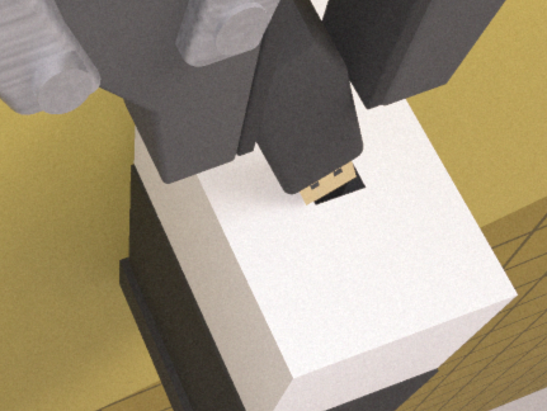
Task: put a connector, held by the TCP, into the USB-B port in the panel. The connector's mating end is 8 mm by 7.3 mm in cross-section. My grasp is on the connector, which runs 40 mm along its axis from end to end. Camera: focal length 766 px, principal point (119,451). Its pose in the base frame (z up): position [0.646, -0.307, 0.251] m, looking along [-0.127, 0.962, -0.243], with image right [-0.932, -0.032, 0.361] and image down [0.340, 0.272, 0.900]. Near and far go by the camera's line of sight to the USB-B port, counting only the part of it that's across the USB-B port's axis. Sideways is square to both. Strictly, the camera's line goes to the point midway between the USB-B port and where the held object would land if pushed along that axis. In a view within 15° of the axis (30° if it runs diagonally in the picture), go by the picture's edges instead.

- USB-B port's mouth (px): (330,175)
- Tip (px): (320,171)
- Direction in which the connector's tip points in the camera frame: [0.38, 0.01, 0.93]
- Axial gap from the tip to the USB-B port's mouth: 2.0 mm
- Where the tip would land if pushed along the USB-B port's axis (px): (317,179)
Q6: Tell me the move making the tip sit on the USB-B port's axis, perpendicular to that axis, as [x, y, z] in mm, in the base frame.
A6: [-2.1, -0.1, 0.1]
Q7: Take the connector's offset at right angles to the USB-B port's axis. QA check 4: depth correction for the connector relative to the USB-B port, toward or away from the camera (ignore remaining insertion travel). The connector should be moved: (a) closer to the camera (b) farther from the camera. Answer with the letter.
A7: b
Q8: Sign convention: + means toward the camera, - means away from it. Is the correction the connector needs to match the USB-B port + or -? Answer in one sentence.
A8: The correction is -.
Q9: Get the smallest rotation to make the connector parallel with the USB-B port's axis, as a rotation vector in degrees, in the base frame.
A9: [5, 0, -26]
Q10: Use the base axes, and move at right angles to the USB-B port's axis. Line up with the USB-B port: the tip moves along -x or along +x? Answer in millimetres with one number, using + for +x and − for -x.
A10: -2.1
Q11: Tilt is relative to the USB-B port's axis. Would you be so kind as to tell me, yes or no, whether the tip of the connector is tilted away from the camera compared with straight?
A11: Yes
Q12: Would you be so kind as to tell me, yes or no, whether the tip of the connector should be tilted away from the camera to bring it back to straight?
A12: No
